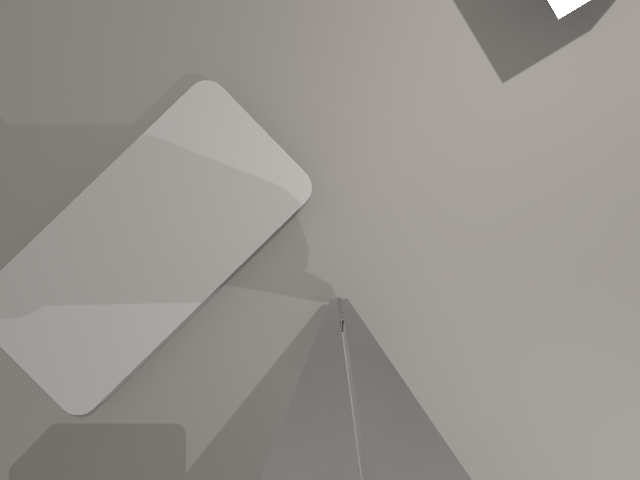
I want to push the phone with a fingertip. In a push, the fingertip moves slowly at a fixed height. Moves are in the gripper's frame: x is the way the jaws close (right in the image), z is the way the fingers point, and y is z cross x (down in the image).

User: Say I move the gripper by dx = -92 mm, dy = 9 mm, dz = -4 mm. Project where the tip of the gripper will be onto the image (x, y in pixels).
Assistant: [139, 327]

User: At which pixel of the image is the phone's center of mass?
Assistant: [149, 246]

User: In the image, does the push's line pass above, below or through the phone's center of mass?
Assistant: Below it

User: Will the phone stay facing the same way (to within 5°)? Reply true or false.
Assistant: false
